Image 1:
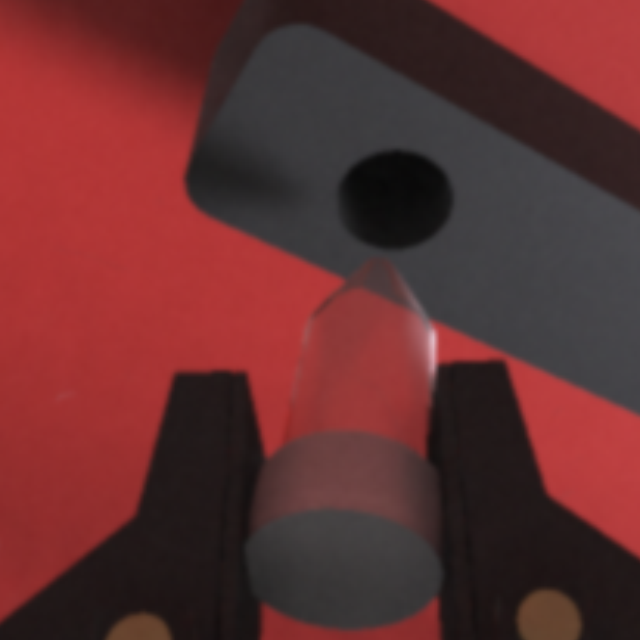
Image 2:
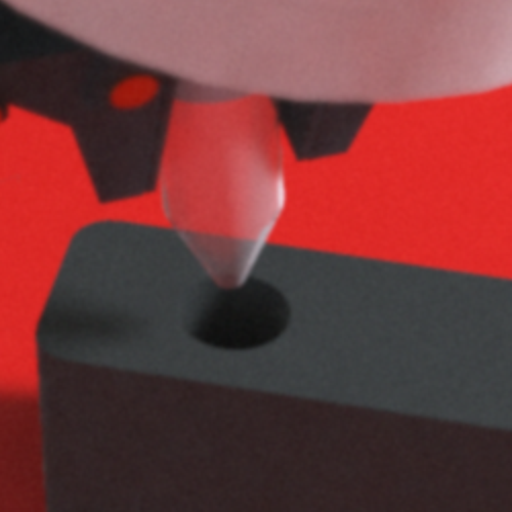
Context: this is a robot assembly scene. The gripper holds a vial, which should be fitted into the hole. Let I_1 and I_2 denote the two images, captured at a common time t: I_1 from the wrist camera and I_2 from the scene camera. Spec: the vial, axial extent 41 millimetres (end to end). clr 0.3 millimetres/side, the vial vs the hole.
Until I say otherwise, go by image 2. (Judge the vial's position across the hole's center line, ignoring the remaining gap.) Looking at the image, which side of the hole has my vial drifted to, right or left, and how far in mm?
Left, 0.8 mm
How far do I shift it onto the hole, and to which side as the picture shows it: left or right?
0.8 mm to the right
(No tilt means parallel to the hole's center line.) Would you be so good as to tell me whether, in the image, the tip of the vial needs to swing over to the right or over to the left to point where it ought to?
It needs to swing 5° over to the left.
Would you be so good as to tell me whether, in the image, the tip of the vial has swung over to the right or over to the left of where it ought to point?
It has swung 5° over to the right.
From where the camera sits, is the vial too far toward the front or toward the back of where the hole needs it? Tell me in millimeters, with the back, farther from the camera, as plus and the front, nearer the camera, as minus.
-4.2 mm
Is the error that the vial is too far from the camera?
No
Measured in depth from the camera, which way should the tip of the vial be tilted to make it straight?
Toward the camera
